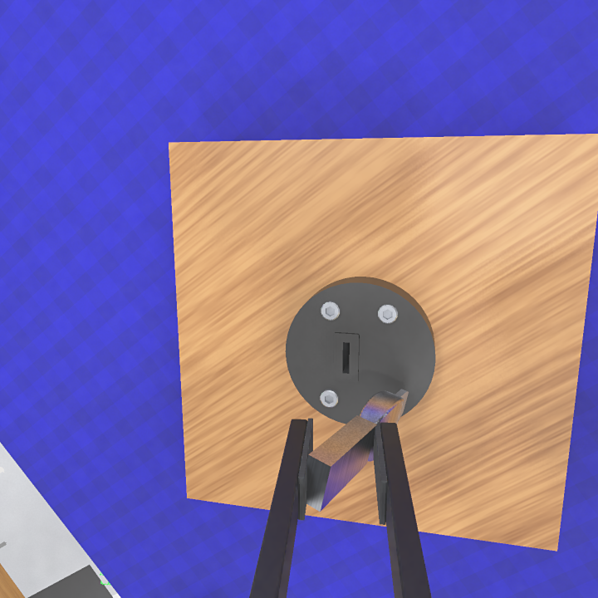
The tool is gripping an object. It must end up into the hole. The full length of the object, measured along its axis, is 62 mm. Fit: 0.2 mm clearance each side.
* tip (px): [404, 401]
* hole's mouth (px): [346, 358]
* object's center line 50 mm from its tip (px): [336, 462]
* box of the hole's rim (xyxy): [342, 342, 349, 373]
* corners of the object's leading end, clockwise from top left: [404, 390], [408, 392], [403, 411], [399, 410]
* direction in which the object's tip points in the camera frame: [0.53, -0.17, 0.83]
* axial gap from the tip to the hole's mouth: 5.9 mm
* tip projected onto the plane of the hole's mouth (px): [404, 394]

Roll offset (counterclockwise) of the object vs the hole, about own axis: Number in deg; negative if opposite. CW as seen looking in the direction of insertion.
-12.0

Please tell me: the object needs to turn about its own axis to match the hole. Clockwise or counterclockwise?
counterclockwise

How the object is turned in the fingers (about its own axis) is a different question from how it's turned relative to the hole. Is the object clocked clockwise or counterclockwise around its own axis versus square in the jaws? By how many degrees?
clockwise, 12.3 deg

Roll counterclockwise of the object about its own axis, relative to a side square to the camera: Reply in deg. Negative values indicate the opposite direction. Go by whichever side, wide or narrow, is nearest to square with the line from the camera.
27.8

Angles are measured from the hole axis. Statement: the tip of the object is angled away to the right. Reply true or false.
true

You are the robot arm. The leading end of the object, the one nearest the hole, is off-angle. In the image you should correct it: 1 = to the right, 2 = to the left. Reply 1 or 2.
2

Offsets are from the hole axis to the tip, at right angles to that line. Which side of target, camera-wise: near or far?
Far.

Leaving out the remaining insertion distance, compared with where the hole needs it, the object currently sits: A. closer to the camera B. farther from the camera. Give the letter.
B
